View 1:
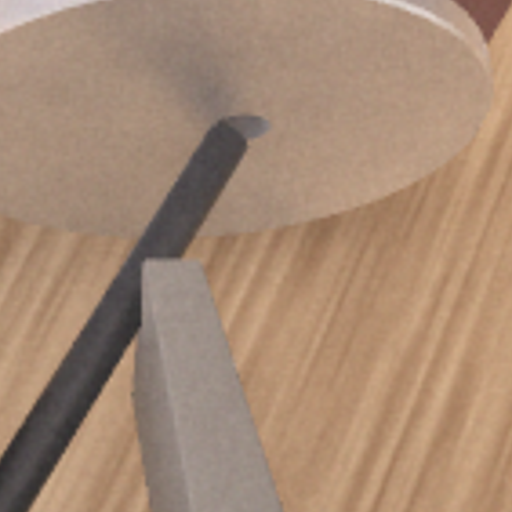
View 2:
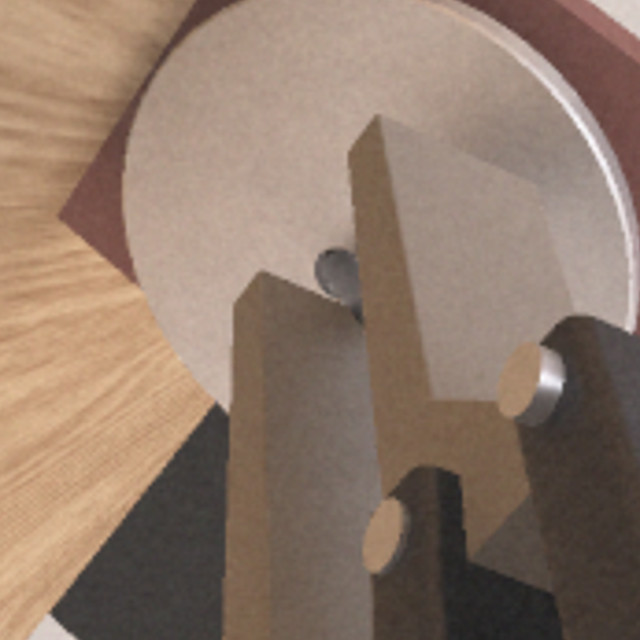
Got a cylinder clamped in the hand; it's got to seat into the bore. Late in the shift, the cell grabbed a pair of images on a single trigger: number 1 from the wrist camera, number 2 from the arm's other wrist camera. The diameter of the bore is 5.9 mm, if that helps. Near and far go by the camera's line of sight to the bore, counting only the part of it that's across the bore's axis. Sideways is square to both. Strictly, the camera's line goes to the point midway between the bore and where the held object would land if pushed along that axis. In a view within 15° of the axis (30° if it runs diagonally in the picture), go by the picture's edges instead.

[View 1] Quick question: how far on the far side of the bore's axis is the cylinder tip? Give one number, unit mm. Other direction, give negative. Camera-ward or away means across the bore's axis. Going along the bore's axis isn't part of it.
-0.3

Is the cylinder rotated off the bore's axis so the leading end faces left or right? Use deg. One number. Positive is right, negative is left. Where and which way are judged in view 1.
28

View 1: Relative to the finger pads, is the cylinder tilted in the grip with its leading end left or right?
Right

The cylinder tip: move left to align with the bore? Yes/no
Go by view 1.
No

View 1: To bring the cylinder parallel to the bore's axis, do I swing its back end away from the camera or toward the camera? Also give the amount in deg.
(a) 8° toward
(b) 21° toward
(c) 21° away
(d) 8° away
c

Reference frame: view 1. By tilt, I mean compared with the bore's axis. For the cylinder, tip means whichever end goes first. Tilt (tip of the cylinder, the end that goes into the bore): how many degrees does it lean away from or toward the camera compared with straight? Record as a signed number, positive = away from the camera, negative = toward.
21°
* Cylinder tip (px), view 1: [227, 140]
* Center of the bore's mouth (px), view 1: [240, 128]
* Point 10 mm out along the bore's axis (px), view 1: [251, 224]
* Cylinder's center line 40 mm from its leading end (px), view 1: [29, 459]
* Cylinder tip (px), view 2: [342, 271]
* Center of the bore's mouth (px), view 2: [340, 274]
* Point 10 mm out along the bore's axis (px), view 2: [302, 316]
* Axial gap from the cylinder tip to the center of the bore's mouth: 1.3 mm
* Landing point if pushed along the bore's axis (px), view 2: [347, 265]
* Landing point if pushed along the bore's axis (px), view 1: [226, 128]
